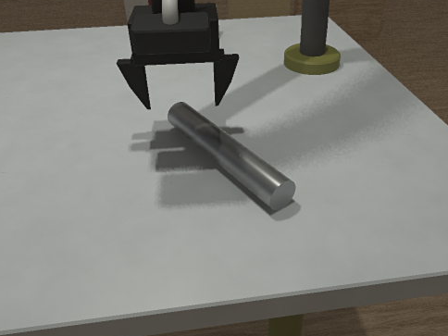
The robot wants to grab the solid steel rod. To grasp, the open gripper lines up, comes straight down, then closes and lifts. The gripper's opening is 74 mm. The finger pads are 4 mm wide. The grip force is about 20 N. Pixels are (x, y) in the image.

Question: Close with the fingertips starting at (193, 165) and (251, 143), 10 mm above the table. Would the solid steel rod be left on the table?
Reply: No
